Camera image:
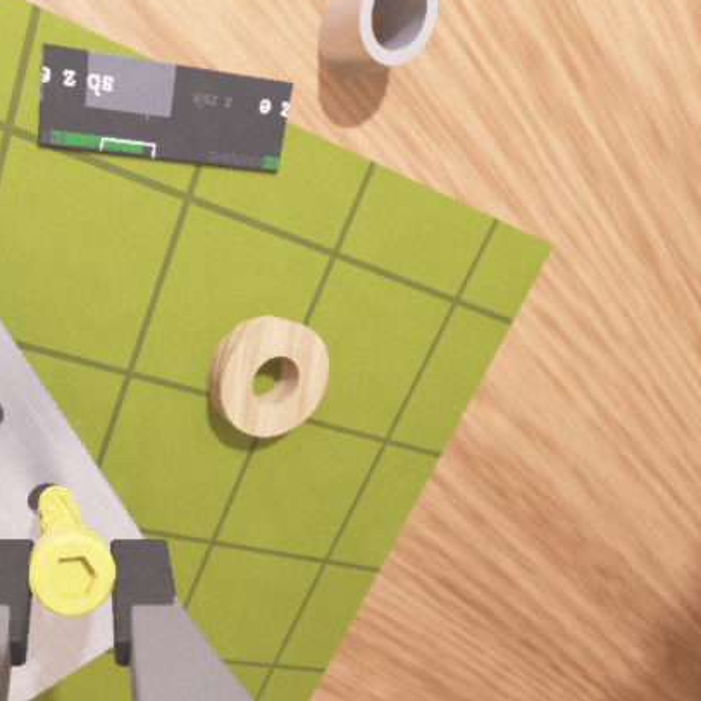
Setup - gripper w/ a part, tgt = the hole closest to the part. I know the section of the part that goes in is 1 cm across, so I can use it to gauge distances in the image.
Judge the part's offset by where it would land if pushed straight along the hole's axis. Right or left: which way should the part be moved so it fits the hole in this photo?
left

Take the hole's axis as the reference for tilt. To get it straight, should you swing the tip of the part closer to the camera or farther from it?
closer

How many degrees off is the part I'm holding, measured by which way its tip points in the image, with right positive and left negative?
2°

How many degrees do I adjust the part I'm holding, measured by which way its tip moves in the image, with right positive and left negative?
-2°
